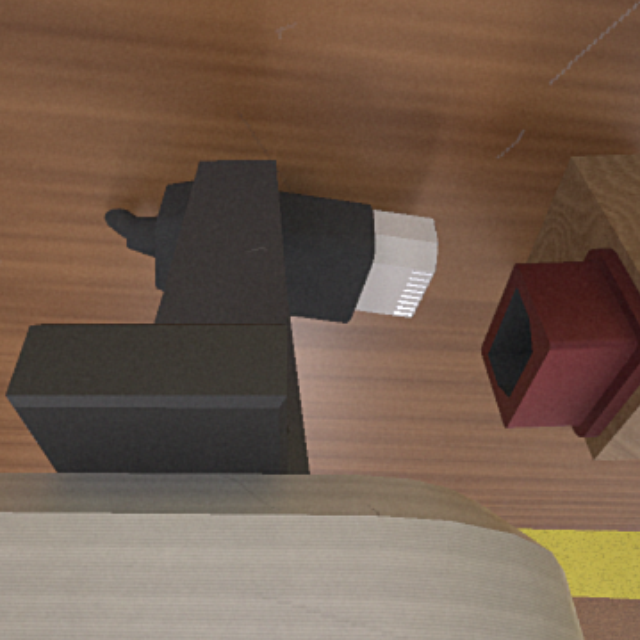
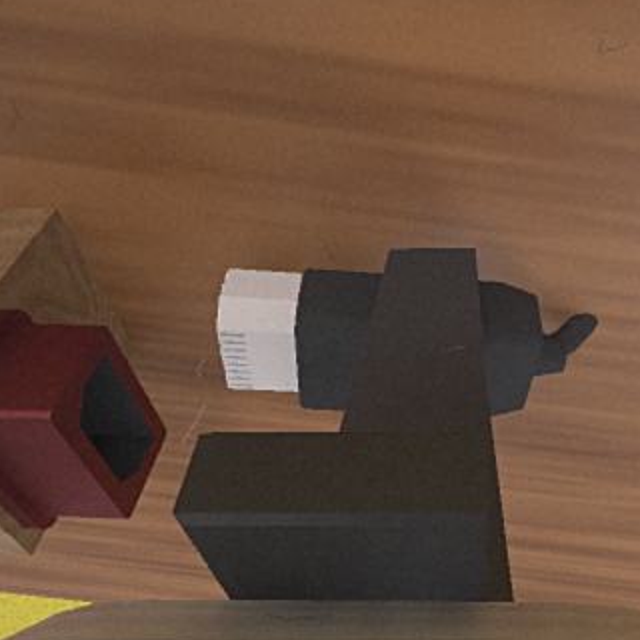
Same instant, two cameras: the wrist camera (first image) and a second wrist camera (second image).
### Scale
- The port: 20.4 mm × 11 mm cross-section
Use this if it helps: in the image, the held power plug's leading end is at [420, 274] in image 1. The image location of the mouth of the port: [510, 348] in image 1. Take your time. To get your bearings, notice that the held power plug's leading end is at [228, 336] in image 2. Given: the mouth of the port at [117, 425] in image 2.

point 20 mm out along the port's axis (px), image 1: [393, 352]
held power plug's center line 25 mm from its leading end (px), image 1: [293, 256]
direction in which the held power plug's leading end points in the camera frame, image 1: [0.99, 0.14, 0.04]
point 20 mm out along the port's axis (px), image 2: [249, 430]
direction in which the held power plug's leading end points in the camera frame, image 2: [-0.99, -0.06, -0.12]
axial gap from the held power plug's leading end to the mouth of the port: 11.7 mm
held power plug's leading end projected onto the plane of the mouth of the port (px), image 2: [159, 334]
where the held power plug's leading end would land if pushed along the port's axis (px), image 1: [481, 272]
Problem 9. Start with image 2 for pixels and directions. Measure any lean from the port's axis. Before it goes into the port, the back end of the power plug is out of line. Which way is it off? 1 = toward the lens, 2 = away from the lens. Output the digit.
2
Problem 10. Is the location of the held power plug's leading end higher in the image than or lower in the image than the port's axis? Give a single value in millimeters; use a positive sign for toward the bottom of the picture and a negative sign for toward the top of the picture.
-14.4
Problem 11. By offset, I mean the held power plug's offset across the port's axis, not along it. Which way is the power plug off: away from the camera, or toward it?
away
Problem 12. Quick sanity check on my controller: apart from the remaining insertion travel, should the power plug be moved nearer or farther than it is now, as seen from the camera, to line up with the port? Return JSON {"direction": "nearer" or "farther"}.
{"direction": "nearer"}
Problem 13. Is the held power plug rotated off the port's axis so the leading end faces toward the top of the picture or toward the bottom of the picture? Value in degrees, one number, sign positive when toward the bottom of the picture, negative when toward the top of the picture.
-1
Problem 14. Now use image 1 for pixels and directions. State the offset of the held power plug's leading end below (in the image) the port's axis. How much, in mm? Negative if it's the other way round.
-14.0
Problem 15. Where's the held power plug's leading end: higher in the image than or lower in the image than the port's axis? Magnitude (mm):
14.0 mm higher
